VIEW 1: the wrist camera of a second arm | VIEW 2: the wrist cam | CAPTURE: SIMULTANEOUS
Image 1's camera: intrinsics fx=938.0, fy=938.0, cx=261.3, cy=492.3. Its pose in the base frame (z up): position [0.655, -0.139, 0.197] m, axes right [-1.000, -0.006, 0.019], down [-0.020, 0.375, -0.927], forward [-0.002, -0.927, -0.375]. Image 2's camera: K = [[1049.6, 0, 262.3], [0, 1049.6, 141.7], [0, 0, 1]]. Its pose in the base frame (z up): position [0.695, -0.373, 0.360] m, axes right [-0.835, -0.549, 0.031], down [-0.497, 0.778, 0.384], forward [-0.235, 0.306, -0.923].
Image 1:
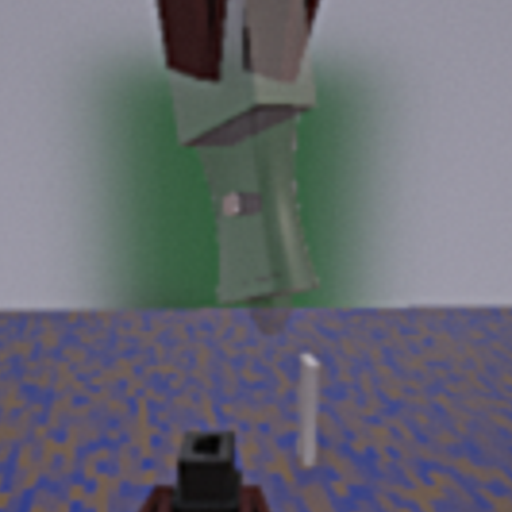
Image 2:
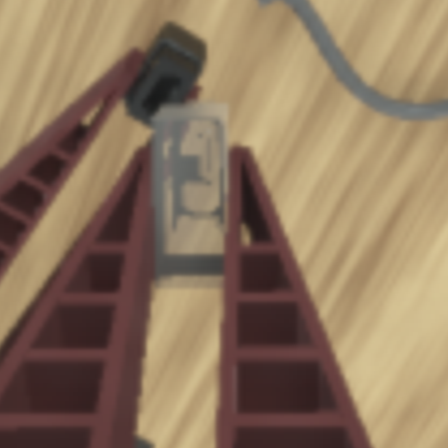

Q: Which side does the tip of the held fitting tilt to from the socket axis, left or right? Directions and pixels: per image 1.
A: Right

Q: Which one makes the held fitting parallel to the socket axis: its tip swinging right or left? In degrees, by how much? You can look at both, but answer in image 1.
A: 7.1 deg left

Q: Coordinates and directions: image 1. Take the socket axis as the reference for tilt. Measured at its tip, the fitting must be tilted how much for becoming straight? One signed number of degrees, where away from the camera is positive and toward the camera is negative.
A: +13.0°

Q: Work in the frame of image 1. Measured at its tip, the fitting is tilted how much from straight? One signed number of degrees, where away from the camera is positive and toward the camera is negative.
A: -13.0°

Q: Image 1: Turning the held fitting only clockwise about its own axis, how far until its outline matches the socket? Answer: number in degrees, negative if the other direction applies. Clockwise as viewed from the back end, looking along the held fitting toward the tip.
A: 33.4

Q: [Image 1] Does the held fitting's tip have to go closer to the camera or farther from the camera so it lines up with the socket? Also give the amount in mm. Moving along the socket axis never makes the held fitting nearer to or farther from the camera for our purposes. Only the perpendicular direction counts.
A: 1 mm closer

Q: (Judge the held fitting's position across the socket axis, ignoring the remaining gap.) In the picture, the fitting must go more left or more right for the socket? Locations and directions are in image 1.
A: More left
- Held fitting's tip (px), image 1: (271, 333)
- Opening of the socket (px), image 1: (206, 445)
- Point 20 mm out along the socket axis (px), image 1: (203, 335)
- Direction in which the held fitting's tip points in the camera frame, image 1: [0.13, 0.98, 0.16]
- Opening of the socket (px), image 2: (160, 95)
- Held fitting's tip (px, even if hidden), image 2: (203, 152)
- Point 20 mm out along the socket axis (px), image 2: (152, 128)
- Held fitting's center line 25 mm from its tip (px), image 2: (199, 171)
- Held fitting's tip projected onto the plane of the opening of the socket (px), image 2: (207, 118)
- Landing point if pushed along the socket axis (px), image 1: (271, 443)
